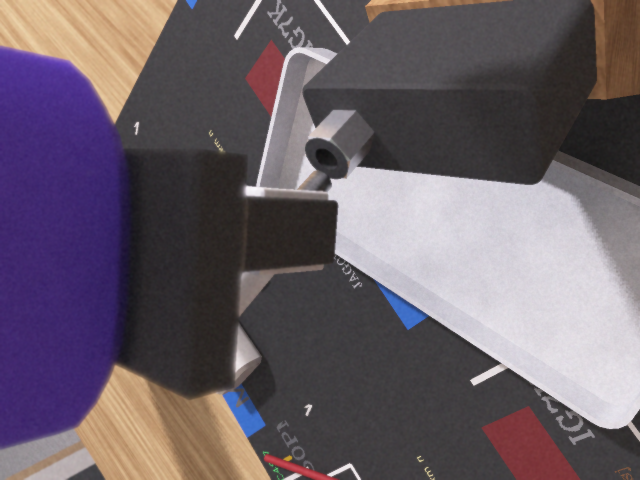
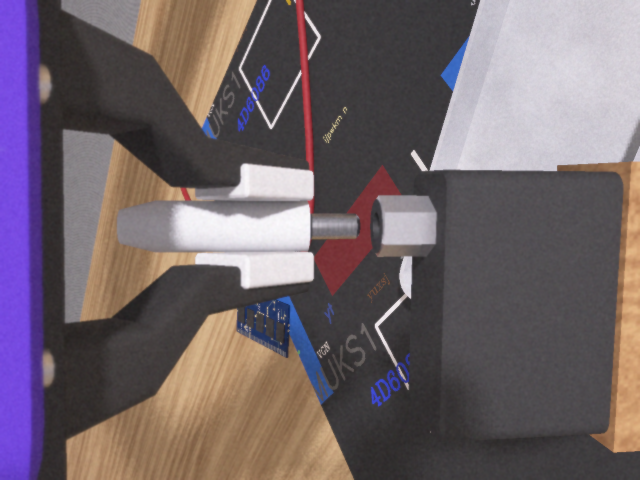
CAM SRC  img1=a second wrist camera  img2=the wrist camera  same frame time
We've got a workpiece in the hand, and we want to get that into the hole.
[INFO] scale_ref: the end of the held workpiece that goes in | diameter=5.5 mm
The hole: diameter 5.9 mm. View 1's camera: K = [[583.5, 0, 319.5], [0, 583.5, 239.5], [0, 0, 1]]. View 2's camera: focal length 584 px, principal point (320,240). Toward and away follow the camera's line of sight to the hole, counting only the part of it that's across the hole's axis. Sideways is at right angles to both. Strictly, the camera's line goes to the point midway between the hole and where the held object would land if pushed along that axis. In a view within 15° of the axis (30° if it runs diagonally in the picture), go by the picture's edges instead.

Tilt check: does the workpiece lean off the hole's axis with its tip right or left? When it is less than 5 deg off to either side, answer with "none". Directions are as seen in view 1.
none
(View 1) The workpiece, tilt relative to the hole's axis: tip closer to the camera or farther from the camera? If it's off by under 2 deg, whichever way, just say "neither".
neither
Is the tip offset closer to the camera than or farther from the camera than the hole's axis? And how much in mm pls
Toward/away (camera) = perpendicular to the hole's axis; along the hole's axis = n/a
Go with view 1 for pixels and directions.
Farther, 1.7 mm
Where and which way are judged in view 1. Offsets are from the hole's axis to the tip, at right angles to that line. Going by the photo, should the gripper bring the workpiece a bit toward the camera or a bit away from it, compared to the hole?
A bit toward the camera, 1.7 mm.
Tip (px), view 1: (323,178)
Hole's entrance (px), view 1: (326,158)
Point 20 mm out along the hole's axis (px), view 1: (274,216)
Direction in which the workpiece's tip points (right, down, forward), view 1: [0.54, -0.67, 0.51]
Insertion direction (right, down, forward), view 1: [0.54, -0.67, 0.51]
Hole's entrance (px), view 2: (376,226)
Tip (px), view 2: (358,226)
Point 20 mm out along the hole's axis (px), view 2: (280,226)
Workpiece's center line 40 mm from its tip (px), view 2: (165,226)
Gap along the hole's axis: 3.2 mm
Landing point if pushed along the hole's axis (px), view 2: (373,226)
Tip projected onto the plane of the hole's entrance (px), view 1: (331,169)
